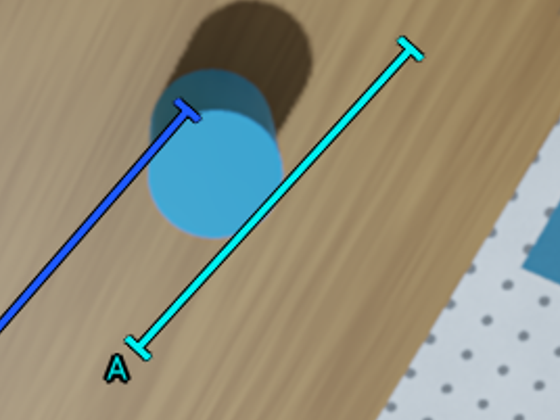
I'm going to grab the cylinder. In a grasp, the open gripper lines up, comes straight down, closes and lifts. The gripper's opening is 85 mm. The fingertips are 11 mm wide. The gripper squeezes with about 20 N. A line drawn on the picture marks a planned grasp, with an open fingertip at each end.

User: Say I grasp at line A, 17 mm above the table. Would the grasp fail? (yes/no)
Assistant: yes
